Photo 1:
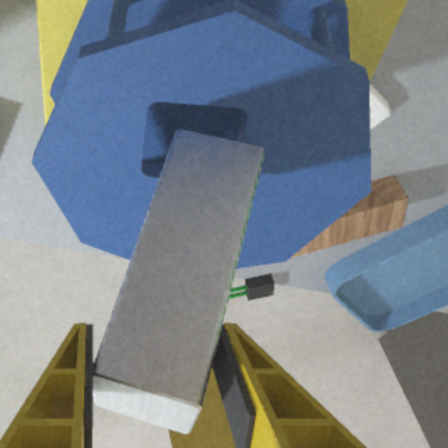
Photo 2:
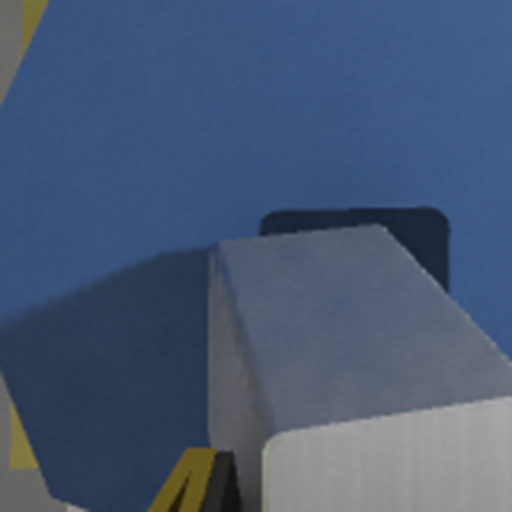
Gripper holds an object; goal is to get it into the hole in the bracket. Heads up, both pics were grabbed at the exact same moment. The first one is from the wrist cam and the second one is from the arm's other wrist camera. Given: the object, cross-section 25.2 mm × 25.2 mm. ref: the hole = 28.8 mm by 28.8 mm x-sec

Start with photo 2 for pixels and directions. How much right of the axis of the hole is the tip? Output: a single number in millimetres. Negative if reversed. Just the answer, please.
-7.0
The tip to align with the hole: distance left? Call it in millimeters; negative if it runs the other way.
-7.0
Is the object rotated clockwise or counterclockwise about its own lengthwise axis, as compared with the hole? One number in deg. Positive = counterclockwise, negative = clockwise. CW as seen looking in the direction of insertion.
1
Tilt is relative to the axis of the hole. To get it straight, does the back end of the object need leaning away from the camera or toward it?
Away from the camera
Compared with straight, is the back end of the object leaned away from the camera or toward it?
Toward the camera
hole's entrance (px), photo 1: (191, 145)
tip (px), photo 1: (214, 166)
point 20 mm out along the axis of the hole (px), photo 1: (190, 192)
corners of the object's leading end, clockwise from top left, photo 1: (178, 128), (264, 147), (246, 200), (171, 182)
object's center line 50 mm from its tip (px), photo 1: (170, 313)
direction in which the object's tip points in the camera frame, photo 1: [0.32, -0.84, 0.44]
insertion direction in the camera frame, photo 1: [0.11, -0.80, 0.59]
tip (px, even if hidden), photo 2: (300, 325)
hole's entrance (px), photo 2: (352, 306)
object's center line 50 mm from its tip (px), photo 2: (362, 460)
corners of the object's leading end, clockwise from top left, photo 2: (213, 245), (383, 226), (385, 403), (211, 430)
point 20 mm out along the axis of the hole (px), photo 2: (344, 371)
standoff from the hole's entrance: 7.7 mm
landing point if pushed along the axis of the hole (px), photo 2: (304, 302)
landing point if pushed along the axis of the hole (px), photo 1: (213, 149)
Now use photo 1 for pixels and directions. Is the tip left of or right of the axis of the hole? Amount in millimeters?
right, 6.7 mm
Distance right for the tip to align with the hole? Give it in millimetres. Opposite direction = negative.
-6.7
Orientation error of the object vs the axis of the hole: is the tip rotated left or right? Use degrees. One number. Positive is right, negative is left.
13
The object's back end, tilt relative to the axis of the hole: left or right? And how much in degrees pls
left, 13 degrees
